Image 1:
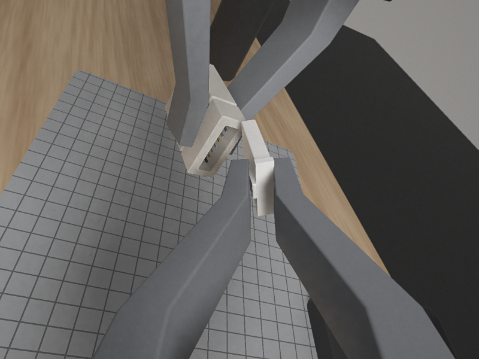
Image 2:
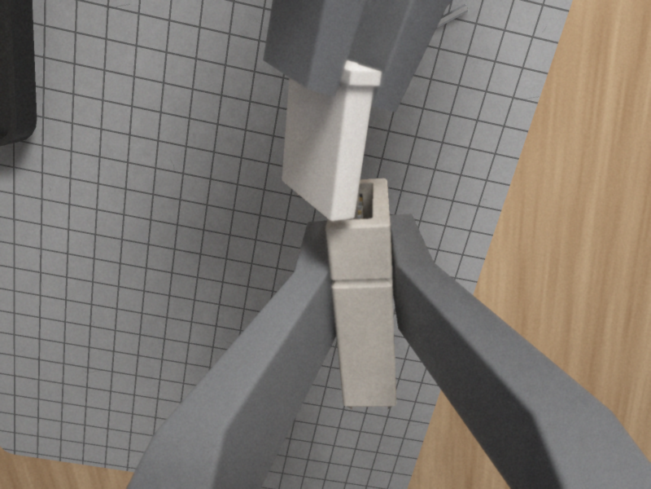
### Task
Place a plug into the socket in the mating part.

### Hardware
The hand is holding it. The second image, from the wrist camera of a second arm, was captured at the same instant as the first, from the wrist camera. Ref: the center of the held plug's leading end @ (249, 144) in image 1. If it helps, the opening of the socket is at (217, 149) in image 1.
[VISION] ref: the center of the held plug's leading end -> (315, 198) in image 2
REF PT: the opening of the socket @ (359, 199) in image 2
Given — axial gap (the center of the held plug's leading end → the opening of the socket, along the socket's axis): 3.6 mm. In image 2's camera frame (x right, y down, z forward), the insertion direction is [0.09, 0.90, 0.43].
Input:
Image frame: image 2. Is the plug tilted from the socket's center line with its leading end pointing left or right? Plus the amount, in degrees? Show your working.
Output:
Leading end at (315, 198)
10 mm back along its center line: (320, 147)
If it were straight, that would be at (310, 147)
The difference has a component of 10.9 px right
At about 5.5 px/mm, that's 10.9 / 5.5 = 2.0 mm
Its rear end leans asin(2.0 / 10) = 12° that way, so its leading end points left
Answer: 12 degrees left
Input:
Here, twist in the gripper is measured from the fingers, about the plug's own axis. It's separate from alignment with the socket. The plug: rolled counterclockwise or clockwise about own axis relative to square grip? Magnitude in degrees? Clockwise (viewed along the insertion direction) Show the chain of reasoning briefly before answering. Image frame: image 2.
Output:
Across its leading end, its midline runs from (303, 200) to (326, 197)
Square in the fingers, that would run from (303, 200) to (326, 197)
So it's rolled about 0°
Answer: 0 degrees
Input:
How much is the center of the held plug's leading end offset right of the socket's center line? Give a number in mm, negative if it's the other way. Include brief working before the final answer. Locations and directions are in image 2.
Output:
Leading end at (315, 198), socket at (359, 199)
Gap along the axis ≈ 3.6 mm
Pushed straight in, it lands at (317, 216)
Its miss has a component of 43.5 px left
Scale that way ≈ 5.0 px/mm
Offset = 43.5 / 5.0 = 8.7 mm
Answer: -8.7
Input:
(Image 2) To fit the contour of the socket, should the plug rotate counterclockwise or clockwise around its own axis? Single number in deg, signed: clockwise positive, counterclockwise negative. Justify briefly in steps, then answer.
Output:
Across its leading end, its midline runs from (303, 200) to (326, 197)
Matched to the socket, that would run from (302, 196) to (328, 200)
So it's rolled about 35° counterclockwise
Answer: +35
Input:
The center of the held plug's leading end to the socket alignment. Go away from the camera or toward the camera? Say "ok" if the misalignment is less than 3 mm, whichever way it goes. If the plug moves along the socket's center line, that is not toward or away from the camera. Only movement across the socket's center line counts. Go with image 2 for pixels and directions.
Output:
away
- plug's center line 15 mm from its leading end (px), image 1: (258, 170)
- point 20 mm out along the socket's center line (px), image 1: (235, 188)
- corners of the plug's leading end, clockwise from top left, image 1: (240, 121), (255, 118), (257, 165), (244, 167)
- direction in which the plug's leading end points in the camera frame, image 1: [-0.18, -0.64, 0.75]
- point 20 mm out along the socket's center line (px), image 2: (353, 100)
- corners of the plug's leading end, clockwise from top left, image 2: (280, 181), (302, 179), (355, 219), (330, 222)
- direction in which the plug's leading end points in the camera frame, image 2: [-0.11, 0.89, 0.45]
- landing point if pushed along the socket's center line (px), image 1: (246, 138)
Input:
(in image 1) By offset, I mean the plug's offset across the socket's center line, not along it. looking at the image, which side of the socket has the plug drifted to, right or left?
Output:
right
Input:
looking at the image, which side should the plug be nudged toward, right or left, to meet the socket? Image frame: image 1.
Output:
left
